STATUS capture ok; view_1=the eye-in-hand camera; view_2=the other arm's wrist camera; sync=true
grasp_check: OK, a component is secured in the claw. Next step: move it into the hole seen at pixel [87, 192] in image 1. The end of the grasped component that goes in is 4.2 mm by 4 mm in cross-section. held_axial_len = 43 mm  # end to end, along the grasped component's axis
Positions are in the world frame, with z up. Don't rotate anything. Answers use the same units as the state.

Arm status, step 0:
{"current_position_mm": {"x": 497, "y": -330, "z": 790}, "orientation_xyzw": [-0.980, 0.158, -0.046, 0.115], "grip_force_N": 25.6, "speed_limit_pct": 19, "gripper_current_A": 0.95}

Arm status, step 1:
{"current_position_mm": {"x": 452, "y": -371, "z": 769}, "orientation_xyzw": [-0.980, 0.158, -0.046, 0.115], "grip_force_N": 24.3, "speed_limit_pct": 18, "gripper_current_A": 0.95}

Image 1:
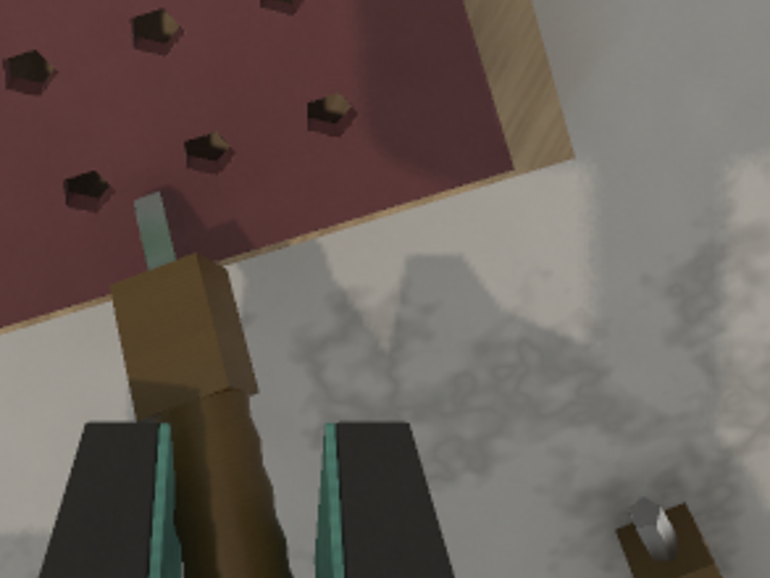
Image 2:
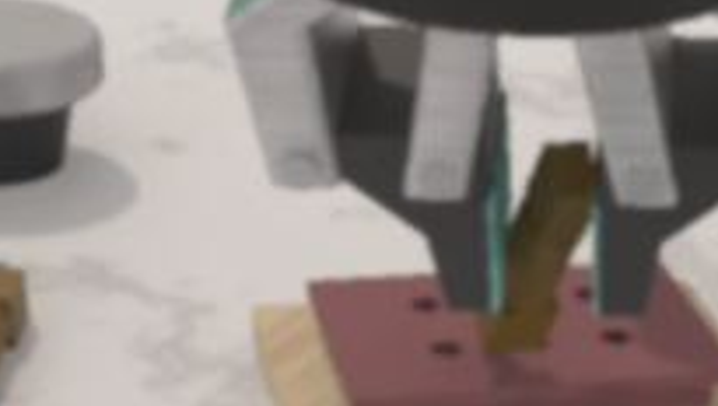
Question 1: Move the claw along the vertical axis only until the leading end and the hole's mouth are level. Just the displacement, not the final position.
{"x": 0, "y": 0, "z": -1}
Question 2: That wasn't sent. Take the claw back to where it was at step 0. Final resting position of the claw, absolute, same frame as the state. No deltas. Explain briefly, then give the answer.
Now at {"x": 452, "y": -371, "z": 769}
Move by {"x": 45, "y": 41, "z": 21}
x: 452 + 45 = 497
y: -371 + 41 = -330
z: 769 + 21 = 790
Answer: {"x": 497, "y": -330, "z": 790}
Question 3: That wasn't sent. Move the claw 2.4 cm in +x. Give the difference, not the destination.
{"x": 24, "y": 0, "z": 0}
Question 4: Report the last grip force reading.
24.3 N
